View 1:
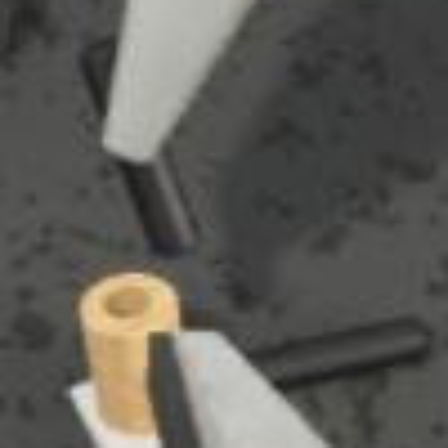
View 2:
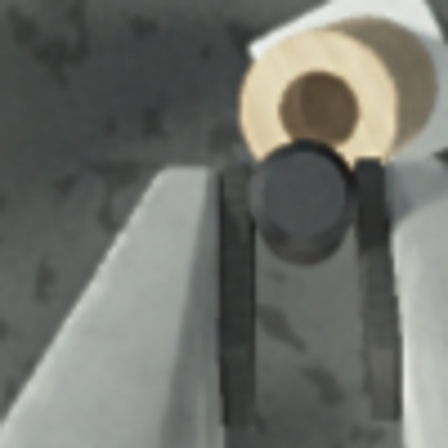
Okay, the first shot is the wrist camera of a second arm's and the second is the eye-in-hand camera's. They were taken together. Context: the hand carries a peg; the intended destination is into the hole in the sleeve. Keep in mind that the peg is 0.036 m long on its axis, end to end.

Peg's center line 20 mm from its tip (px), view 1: [136, 139]
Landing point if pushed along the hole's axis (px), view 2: [327, 204]
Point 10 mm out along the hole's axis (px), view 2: [294, 124]
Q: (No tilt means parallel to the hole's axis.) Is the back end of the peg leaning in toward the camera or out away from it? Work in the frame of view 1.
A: away
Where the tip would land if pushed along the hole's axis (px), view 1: [183, 296]
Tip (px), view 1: [178, 249]
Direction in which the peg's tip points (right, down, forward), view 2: [-0.02, 0.18, 0.98]
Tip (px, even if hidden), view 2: [303, 223]
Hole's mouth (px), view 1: [127, 302]
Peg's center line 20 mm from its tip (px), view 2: [303, 208]
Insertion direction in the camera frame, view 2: [0.23, -0.07, 0.97]
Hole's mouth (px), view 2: [318, 111]
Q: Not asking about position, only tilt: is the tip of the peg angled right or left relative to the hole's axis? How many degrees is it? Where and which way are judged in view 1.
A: 13° right
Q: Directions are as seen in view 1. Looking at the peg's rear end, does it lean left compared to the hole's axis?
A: Yes
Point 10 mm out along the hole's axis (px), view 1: [120, 255]
